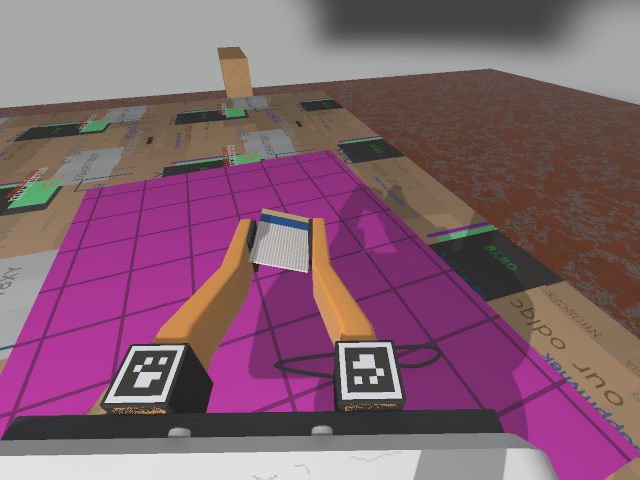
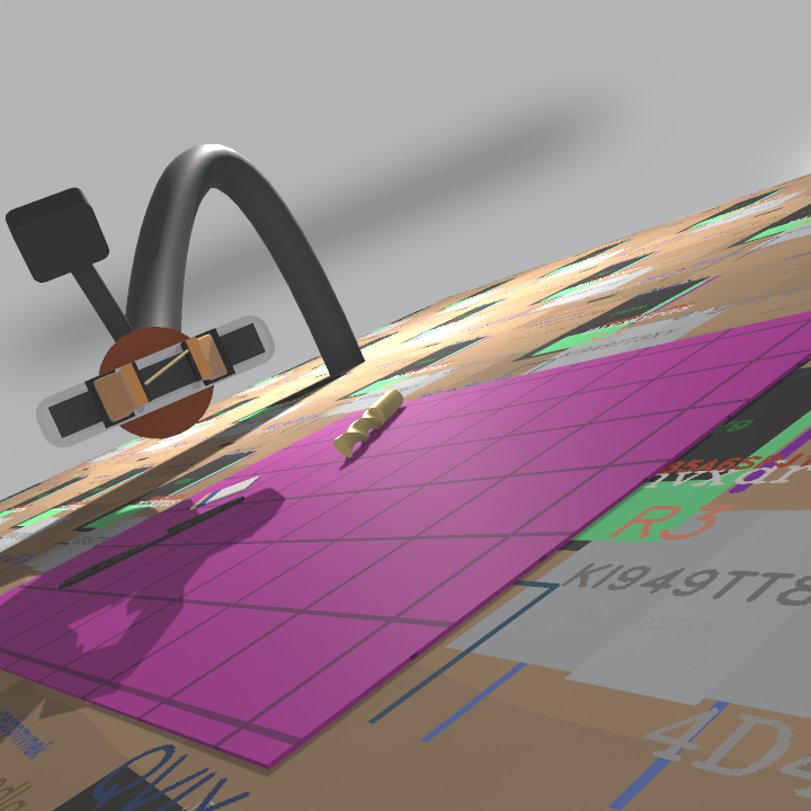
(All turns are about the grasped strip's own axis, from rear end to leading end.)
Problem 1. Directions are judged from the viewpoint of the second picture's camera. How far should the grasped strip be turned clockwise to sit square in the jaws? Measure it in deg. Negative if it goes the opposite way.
15
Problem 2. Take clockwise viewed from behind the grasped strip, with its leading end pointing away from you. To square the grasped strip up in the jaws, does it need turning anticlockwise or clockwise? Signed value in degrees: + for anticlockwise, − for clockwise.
15
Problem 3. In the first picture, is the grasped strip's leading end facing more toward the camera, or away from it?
Away
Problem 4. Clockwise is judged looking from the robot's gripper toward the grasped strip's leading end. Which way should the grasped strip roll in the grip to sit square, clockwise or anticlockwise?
Anticlockwise
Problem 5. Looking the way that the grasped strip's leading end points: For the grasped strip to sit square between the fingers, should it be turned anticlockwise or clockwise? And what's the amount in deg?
Anticlockwise, 15 degrees
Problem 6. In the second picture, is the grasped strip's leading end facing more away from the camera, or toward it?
Toward
